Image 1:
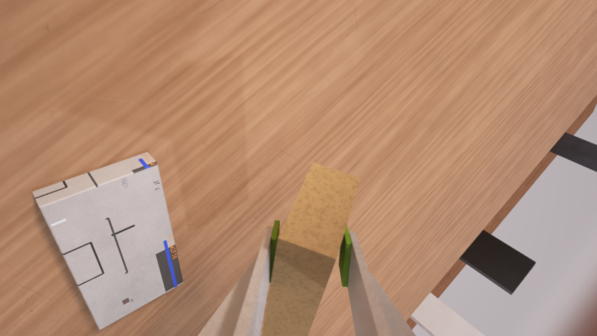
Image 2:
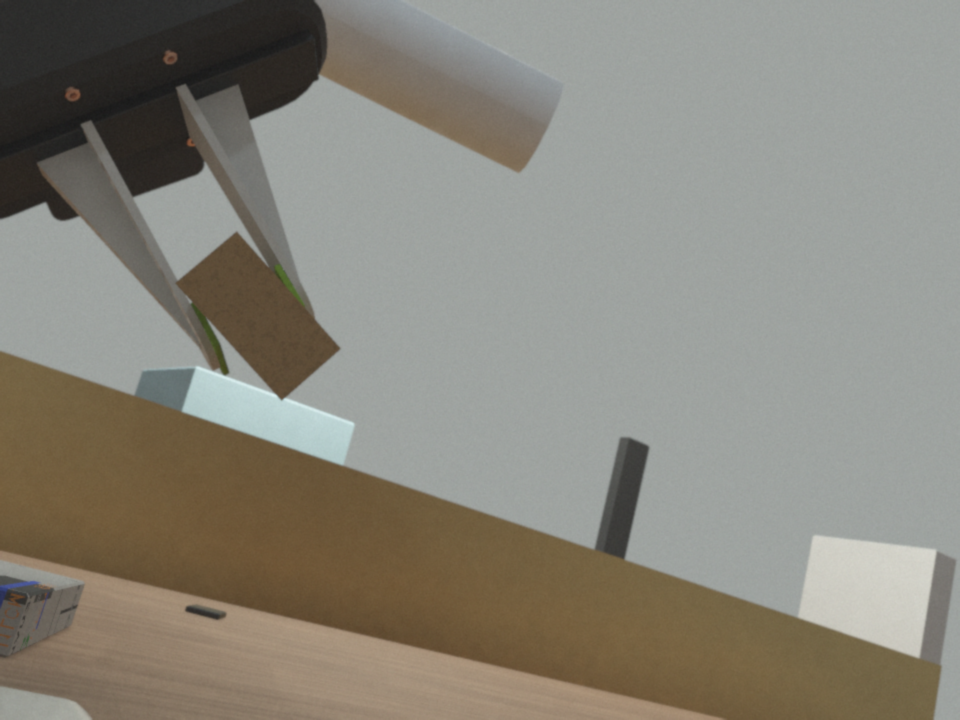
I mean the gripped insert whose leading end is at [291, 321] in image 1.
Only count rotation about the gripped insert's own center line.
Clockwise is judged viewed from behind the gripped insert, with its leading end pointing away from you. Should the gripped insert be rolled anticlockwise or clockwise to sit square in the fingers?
Anticlockwise

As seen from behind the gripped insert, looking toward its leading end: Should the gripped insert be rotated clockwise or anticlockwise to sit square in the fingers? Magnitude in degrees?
Anticlockwise, 16°

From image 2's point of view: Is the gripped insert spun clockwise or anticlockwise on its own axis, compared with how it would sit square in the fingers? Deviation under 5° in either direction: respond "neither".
Anticlockwise

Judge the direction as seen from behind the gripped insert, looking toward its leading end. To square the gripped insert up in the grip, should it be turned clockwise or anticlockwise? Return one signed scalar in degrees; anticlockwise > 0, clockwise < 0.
16

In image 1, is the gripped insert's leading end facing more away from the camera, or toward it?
Away
